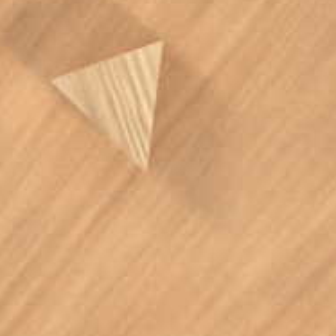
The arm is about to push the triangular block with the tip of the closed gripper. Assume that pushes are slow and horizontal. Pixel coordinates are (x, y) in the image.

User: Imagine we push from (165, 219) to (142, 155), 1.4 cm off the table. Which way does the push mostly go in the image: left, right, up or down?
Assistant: up

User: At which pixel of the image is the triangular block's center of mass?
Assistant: (122, 96)

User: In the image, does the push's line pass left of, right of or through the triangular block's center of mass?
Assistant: Through it

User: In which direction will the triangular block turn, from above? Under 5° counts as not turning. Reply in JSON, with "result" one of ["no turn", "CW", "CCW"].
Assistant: {"result": "no turn"}
